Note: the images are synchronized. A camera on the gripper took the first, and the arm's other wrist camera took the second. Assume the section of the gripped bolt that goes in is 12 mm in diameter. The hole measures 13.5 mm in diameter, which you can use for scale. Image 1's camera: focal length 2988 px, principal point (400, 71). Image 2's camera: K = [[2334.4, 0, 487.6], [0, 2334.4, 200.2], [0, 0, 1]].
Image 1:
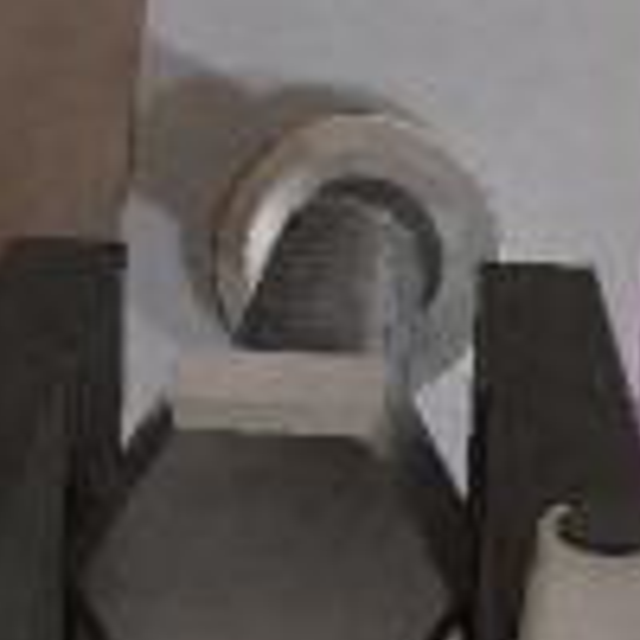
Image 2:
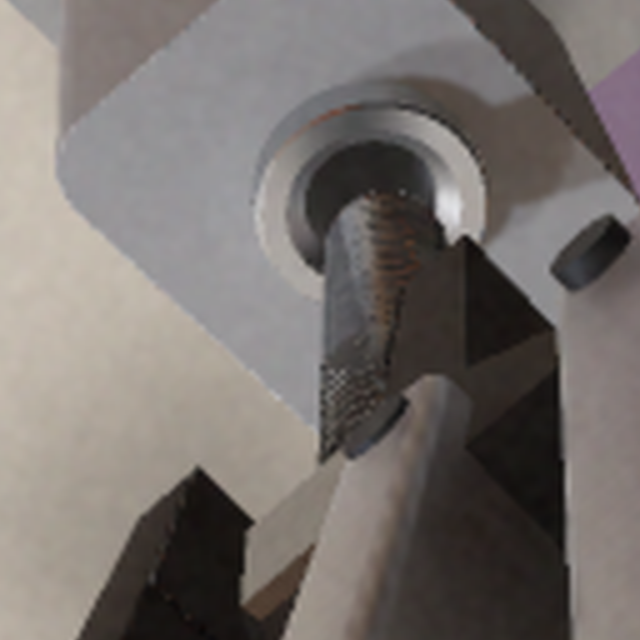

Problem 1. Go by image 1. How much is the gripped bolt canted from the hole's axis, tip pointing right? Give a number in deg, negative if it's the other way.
+1
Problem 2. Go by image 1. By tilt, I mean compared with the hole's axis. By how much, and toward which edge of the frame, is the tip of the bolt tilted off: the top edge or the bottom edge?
9° toward the top edge
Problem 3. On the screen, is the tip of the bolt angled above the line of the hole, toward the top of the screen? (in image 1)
Yes
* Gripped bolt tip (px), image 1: (343, 273)
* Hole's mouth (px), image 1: (357, 261)
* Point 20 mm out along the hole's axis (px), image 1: (347, 275)
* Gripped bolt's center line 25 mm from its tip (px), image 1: (324, 352)
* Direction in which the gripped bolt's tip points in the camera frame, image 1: [0.03, -0.14, 0.99]
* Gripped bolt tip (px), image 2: (387, 247)
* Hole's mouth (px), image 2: (373, 211)
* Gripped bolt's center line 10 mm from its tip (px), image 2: (388, 285)
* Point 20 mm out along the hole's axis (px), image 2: (398, 307)
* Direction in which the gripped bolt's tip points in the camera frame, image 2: [-0.05, -0.33, 0.94]
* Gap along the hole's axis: 9.5 mm
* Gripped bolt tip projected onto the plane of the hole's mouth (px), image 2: (375, 203)
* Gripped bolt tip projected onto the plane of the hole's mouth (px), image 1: (348, 267)
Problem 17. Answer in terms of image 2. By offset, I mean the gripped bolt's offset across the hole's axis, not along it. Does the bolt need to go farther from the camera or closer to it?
Farther from the camera, by 0.8 mm.
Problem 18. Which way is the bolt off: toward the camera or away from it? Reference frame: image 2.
Toward the camera, 0.8 mm.
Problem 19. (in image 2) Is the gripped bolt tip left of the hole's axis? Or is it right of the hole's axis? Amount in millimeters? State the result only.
Right, 0.4 mm
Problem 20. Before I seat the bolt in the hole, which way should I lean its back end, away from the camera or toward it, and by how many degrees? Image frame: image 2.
Away from the camera, by 8 degrees.
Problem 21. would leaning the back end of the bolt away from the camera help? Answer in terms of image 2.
yes
